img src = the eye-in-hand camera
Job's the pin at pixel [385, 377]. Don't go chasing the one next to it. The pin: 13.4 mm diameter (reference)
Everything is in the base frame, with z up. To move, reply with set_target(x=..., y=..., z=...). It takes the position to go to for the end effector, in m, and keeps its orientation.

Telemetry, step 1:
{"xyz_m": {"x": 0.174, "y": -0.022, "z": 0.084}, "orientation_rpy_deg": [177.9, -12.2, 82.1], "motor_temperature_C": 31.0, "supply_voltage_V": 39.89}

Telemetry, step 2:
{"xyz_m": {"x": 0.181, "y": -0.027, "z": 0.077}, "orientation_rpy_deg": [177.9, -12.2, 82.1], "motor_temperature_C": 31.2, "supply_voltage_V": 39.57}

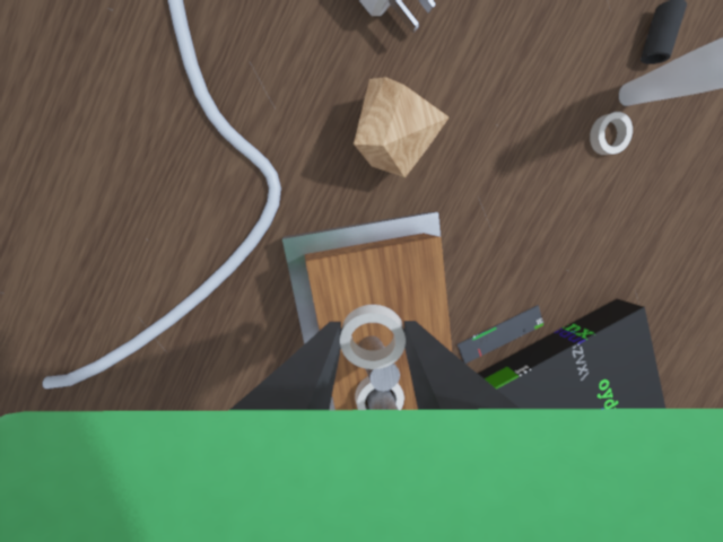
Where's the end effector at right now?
{"x": 0.181, "y": -0.027, "z": 0.077}
